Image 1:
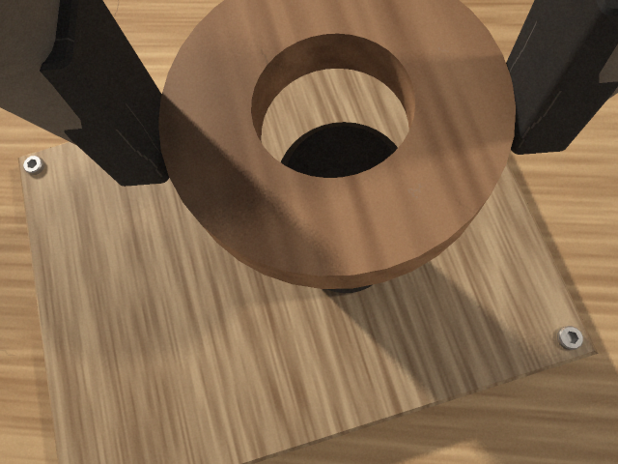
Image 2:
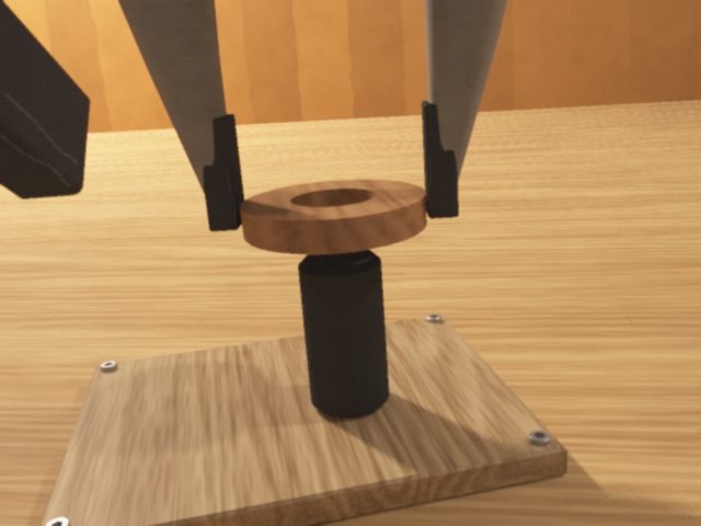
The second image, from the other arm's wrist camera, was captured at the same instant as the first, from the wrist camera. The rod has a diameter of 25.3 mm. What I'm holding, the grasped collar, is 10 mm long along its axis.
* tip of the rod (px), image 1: [342, 177]
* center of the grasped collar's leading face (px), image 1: [334, 131]
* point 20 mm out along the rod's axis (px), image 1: [339, 122]
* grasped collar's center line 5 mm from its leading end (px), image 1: [333, 117]
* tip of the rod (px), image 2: [339, 256]
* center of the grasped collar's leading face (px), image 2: [335, 227]
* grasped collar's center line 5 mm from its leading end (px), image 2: [334, 212]
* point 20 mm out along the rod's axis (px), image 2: [333, 191]
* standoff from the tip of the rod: 8 mm
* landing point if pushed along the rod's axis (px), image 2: [337, 251]
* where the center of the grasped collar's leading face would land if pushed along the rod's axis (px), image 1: [335, 151]

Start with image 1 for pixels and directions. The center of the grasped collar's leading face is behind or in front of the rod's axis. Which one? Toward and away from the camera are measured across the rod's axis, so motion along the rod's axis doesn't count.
behind

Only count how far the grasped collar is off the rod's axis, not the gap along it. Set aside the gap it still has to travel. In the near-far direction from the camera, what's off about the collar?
It's too far from the camera.

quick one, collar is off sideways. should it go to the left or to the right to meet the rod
to the right

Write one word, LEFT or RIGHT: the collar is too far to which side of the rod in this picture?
LEFT
